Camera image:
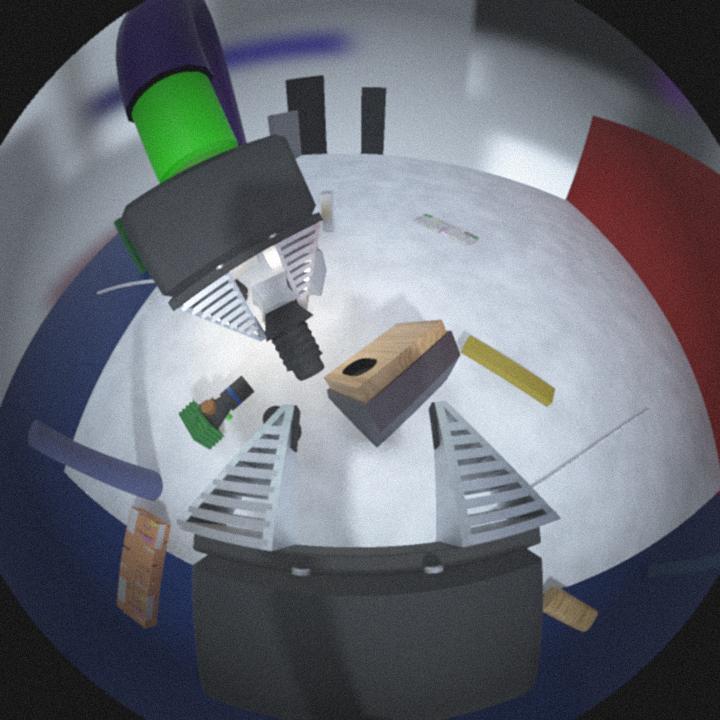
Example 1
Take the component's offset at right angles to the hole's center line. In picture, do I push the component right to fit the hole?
Yes
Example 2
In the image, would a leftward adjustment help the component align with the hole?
No
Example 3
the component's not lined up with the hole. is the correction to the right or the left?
to the right
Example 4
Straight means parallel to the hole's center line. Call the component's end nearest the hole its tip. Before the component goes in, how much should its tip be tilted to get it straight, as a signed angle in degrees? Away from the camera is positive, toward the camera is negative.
+7.6°
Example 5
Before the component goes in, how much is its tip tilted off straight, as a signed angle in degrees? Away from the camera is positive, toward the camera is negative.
-7.6°
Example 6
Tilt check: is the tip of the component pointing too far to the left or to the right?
left
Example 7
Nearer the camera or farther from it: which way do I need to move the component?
Farther from it.
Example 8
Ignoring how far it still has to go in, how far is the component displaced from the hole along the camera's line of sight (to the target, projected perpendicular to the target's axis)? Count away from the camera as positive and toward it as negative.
-3.7 mm
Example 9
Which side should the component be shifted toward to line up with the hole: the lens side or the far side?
the far side
